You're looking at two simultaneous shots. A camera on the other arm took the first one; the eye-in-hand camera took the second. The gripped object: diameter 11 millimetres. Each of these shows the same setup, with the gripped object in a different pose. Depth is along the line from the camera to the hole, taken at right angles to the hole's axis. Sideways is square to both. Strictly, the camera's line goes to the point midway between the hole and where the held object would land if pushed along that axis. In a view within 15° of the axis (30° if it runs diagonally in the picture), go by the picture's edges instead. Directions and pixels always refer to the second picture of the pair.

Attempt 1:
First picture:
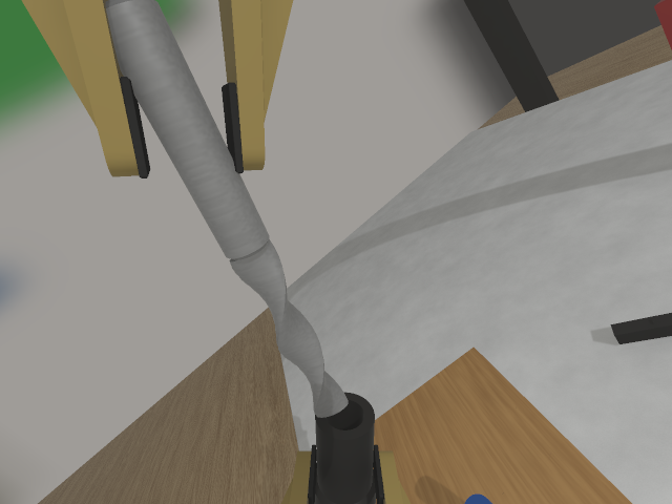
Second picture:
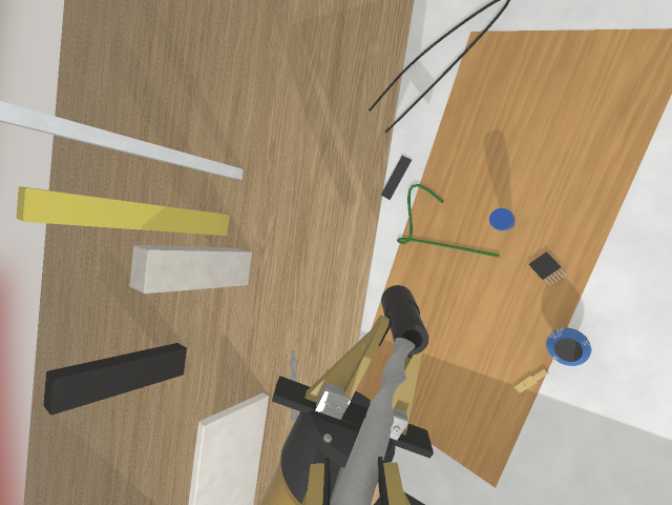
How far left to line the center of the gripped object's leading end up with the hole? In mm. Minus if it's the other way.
-4

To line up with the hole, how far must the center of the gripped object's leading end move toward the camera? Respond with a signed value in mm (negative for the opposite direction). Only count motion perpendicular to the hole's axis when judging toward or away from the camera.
-2
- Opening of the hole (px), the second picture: [411, 340]
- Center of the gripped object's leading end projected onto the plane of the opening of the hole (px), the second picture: [403, 339]
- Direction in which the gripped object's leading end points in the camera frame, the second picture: [0.36, -0.29, 0.89]

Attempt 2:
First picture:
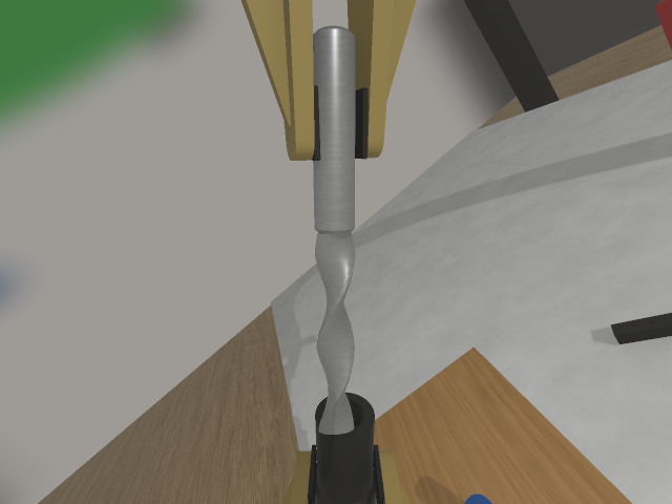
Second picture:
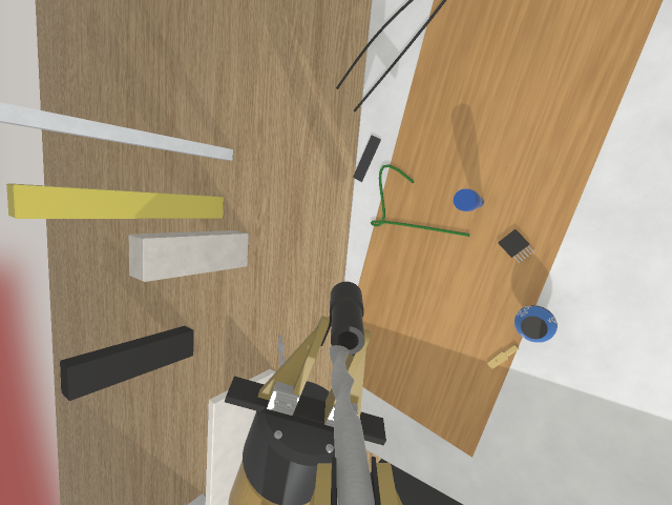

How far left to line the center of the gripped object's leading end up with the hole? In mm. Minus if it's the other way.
-5

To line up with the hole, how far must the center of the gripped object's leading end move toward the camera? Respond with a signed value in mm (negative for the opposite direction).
5
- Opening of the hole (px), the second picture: [347, 340]
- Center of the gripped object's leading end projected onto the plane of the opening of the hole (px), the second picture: [339, 348]
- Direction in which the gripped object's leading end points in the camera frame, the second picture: [-0.05, -0.22, 0.97]

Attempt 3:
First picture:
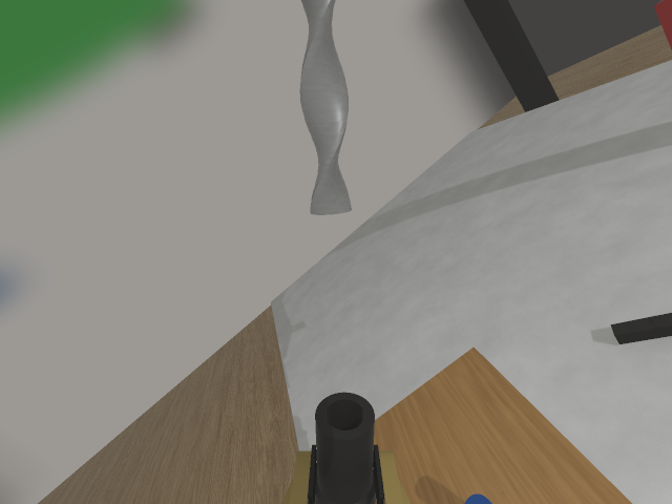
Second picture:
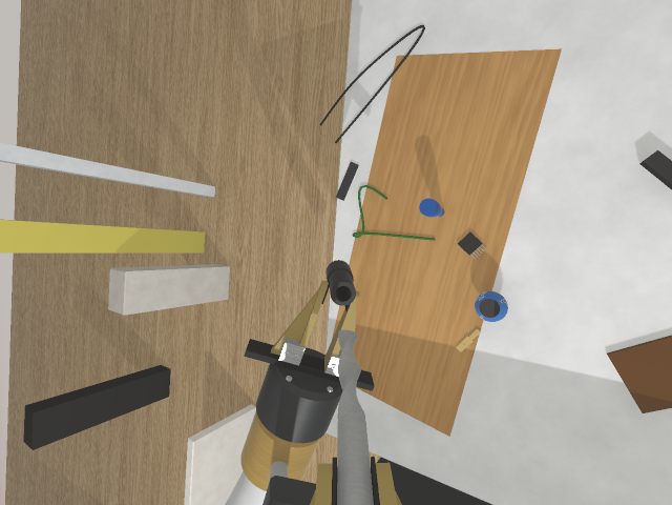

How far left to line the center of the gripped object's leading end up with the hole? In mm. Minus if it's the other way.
-2

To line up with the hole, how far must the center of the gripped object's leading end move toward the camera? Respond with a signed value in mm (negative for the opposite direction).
-4
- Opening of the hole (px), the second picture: [343, 293]
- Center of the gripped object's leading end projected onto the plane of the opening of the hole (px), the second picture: [339, 289]
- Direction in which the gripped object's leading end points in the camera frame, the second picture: [0.01, -0.34, 0.94]

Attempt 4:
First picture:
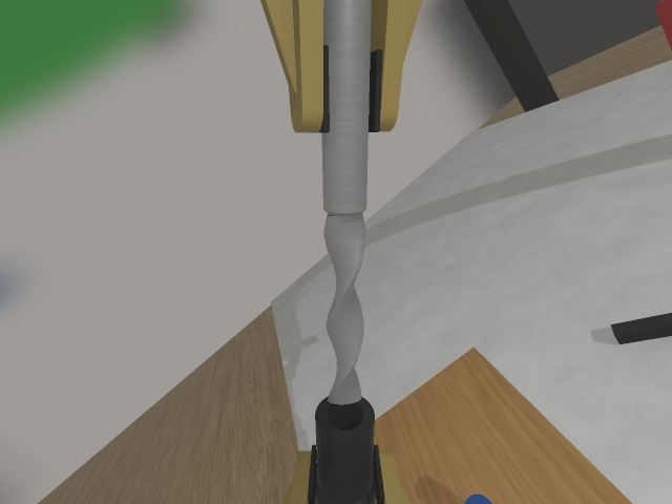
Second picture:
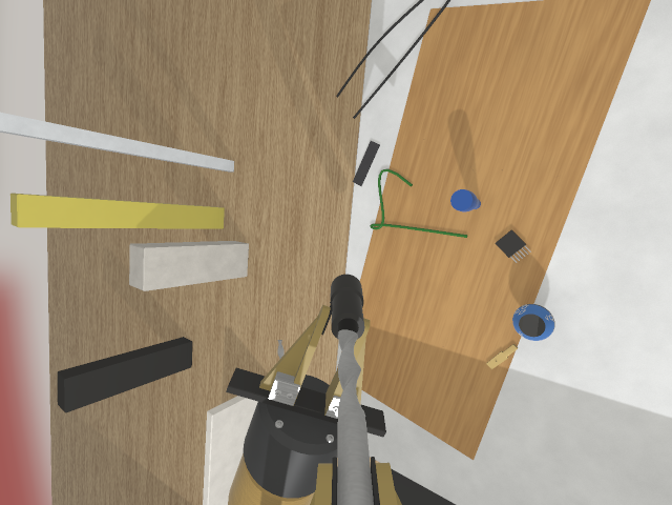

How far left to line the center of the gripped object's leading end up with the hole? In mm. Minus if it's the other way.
0

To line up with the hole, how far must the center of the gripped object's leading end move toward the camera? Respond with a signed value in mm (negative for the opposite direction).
0
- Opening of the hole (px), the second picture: [347, 327]
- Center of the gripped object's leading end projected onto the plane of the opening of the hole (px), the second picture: [347, 327]
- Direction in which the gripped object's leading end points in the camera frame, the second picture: [0.01, -0.34, 0.94]
